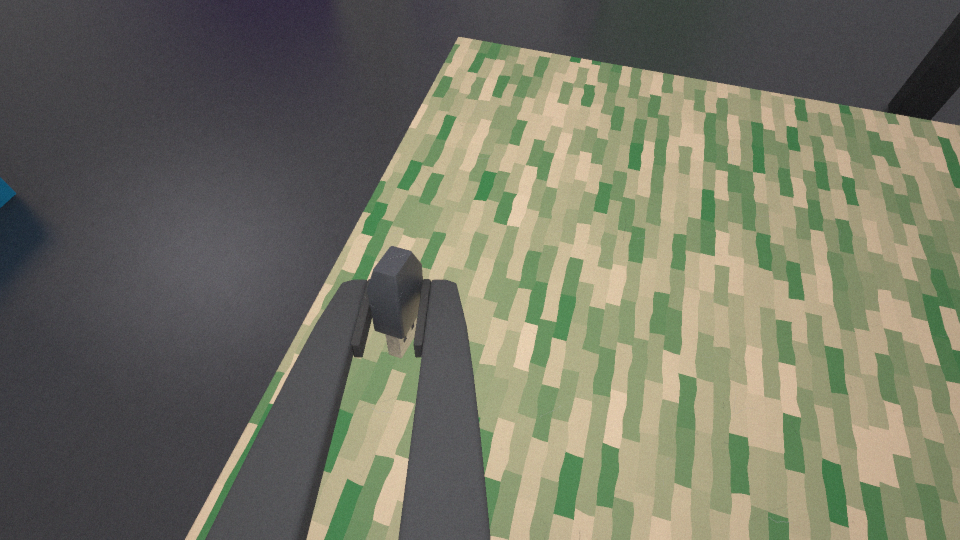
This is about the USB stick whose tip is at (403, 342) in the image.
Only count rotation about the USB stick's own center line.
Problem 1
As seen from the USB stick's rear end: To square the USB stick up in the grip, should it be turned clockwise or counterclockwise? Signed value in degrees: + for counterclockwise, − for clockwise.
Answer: 20

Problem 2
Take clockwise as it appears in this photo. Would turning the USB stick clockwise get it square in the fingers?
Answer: no

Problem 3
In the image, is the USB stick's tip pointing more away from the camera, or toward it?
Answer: away
